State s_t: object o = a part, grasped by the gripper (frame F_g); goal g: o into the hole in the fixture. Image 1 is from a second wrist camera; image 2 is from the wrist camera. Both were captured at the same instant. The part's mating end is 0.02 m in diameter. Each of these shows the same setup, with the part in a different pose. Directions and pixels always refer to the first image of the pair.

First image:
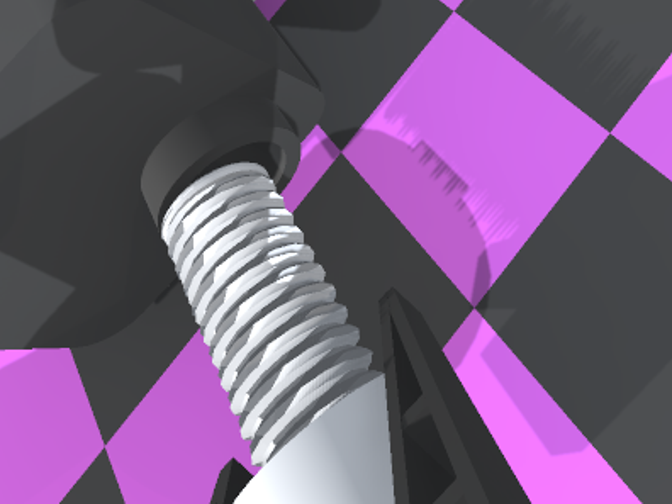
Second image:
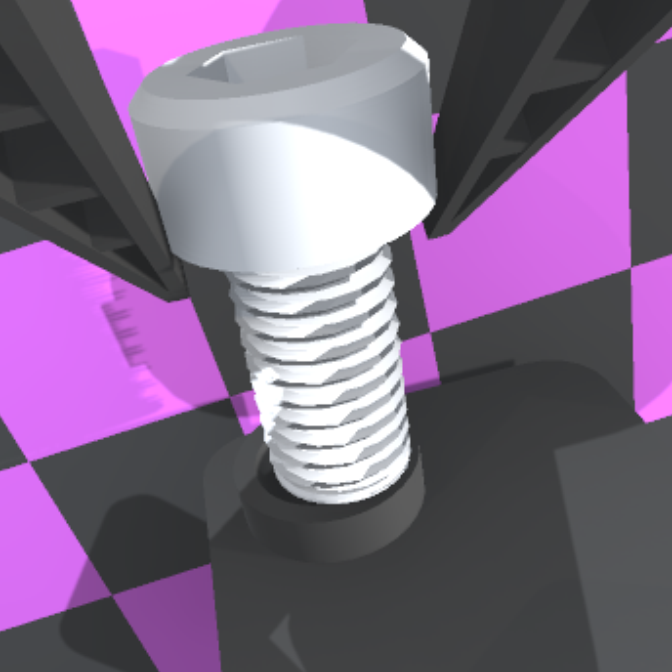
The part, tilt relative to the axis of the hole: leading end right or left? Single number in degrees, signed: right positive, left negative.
1
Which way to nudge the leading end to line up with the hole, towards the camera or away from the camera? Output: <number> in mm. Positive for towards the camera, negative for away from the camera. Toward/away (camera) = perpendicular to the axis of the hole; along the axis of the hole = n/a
-2.9
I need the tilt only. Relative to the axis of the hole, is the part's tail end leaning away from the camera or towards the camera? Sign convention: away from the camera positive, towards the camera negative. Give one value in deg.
0
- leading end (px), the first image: [216, 202]

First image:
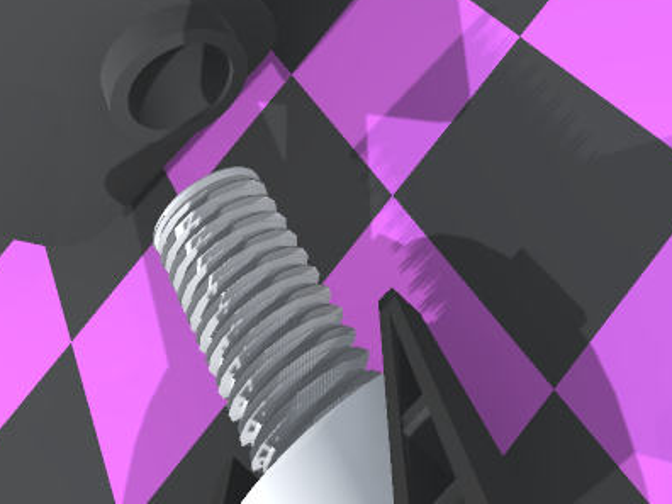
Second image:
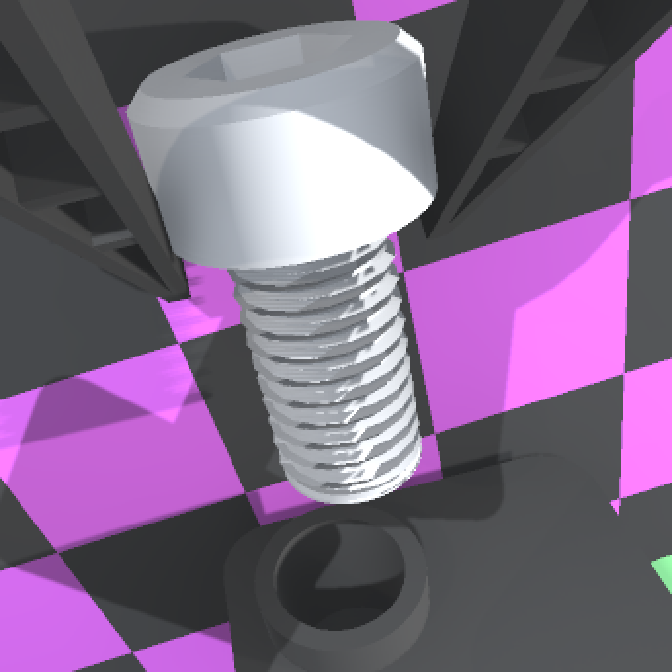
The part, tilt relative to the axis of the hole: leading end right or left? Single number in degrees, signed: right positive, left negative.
-4
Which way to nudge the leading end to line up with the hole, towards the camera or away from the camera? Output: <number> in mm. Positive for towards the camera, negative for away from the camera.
2.5
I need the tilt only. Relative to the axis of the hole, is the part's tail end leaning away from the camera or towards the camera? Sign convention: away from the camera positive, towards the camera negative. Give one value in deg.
6
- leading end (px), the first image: [207, 208]

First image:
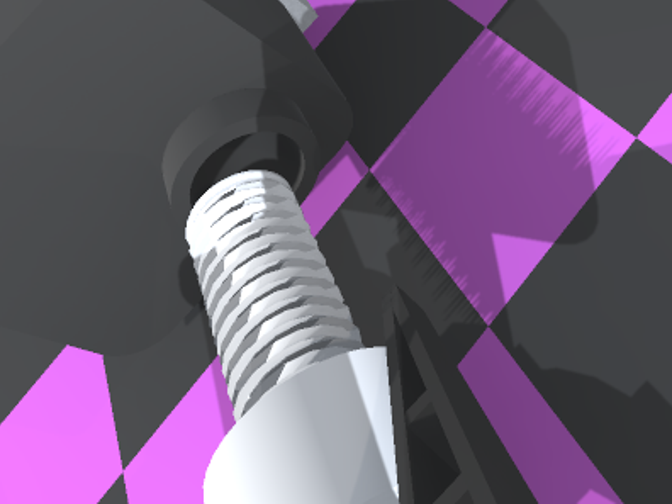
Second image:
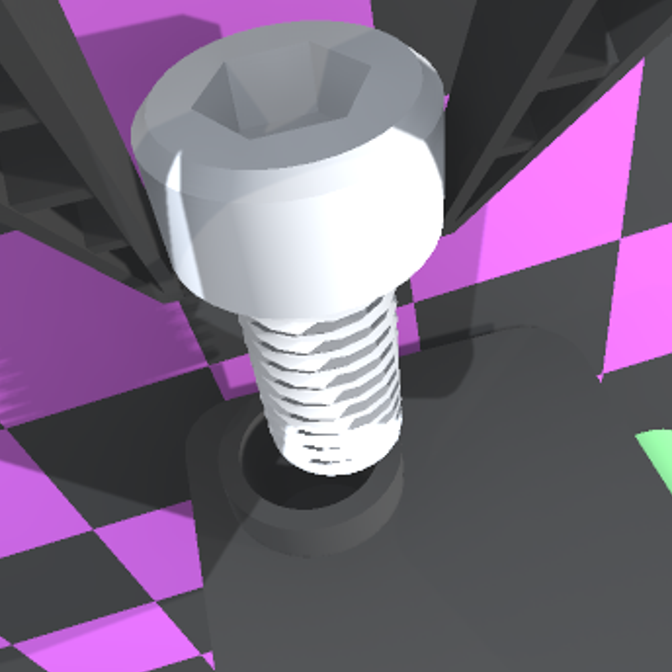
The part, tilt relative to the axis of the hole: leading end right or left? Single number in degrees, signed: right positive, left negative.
0
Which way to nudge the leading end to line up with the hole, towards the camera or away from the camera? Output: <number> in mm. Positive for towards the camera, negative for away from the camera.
4.1
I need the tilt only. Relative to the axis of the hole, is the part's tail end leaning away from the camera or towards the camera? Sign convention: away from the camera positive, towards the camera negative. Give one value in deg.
0
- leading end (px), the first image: [240, 212]
